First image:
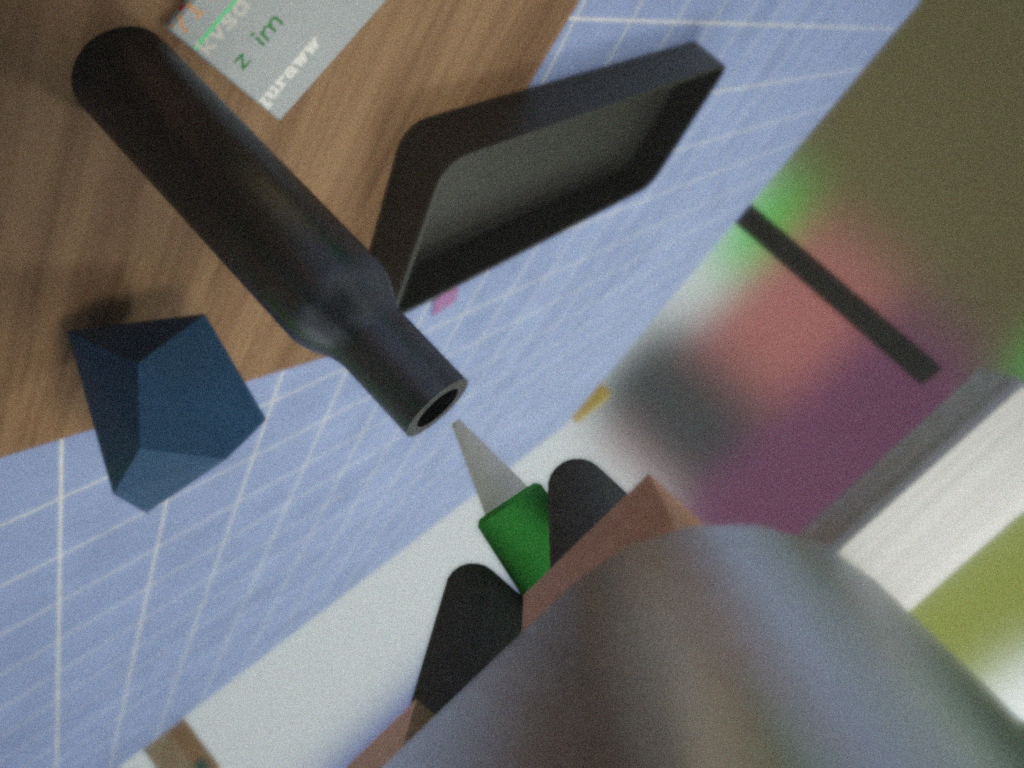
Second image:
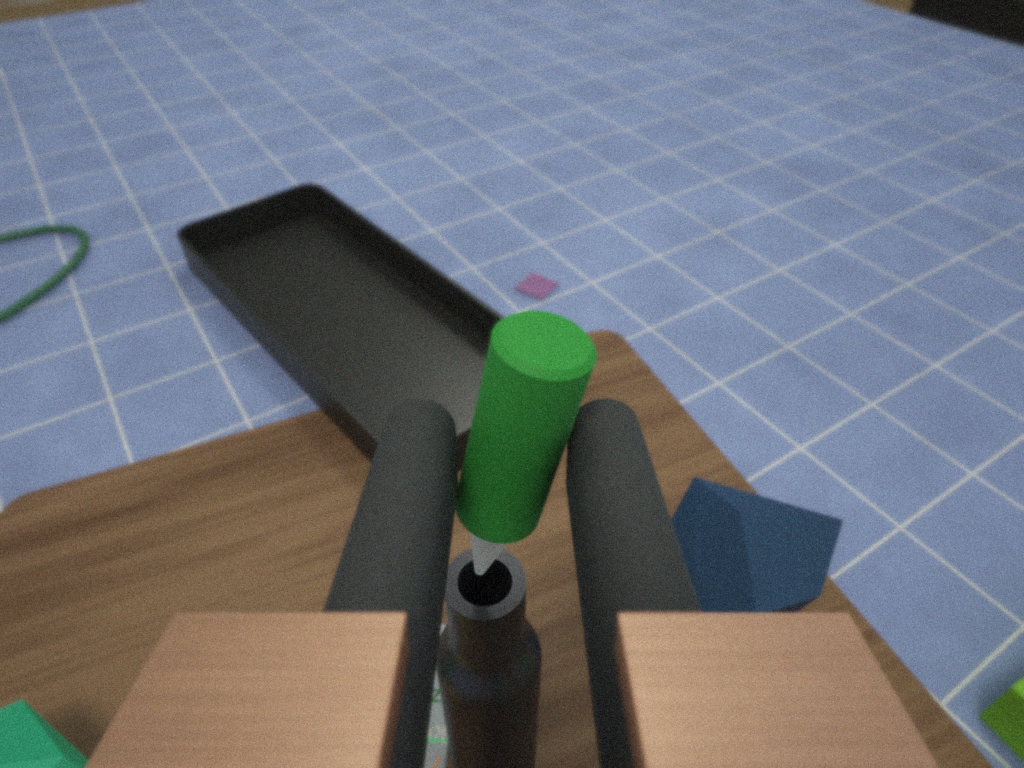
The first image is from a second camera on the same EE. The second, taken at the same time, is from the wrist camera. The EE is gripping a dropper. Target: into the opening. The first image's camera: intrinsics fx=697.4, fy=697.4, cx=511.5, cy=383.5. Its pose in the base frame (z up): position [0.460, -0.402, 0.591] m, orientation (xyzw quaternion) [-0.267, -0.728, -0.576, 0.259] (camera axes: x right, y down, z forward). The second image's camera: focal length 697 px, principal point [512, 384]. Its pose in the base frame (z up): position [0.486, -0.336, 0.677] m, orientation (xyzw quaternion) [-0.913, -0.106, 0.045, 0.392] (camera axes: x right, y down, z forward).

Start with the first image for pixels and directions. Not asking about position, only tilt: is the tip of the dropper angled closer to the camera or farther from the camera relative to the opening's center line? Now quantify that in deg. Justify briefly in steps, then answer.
If it were straight, the dropper would be seen about 77° from end-on
It's seen about 82° from end-on
Its rear end leans 82 - 77 = 5° farther from the camera, so its tip points closer to the camera
Final answer: 5° closer
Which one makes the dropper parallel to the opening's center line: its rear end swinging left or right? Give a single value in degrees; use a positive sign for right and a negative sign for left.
10
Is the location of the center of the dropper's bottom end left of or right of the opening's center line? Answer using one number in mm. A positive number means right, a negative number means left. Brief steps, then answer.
Tip at [455, 421], opening at [437, 408]
Gap along the axis ≈ 4.6 mm
Pushed straight in, it lands at [439, 405]
Its miss has a component of 3.6 px right
Scale that way ≈ 5.08 px/mm
Offset = 3.6 / 5.08 = 0.7 mm
Final answer: 0.7
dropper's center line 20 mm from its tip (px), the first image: [511, 508]
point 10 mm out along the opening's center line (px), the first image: [471, 444]
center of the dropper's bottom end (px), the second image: [479, 570]
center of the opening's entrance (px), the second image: [484, 581]
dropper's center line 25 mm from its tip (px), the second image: [503, 485]
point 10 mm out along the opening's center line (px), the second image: [483, 552]
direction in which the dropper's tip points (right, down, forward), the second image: [-0.19, 0.73, 0.65]
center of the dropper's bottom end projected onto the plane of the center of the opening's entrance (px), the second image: [480, 583]
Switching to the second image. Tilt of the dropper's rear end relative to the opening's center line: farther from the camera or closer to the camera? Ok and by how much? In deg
1° farther
